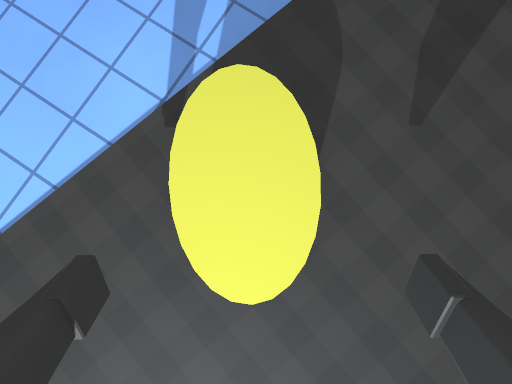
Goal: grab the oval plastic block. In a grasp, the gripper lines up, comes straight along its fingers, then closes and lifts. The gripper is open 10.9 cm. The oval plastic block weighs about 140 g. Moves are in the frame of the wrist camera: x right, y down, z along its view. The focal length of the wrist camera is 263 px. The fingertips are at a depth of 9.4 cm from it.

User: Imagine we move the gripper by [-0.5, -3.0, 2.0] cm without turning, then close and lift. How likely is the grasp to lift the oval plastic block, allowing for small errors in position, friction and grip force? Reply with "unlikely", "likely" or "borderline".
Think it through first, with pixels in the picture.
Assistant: Open fingertips: [118, 191] and [370, 190]
Their height above the table: 2.4 cm
Way in: clear.
The fingers overlap it by 2.0 cm from their tips.
Width at the pads: 5.8 cm
Once gripped, the pads press on it head-on.
Weight: about 140 g
Center of mass: [246, 184]
The pads can hold that.
Answer: likely

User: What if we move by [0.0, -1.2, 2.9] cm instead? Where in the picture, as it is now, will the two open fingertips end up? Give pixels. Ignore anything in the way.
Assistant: [139, 229] and [374, 228]

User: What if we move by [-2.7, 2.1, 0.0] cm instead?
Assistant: [28, 334] and [334, 334]

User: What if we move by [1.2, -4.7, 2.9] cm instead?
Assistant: [165, 154] and [400, 153]

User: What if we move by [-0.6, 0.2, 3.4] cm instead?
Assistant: [132, 256] and [356, 256]

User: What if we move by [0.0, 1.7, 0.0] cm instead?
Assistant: [103, 322] and [410, 322]

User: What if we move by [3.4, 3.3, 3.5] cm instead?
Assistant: [215, 320] and [438, 320]
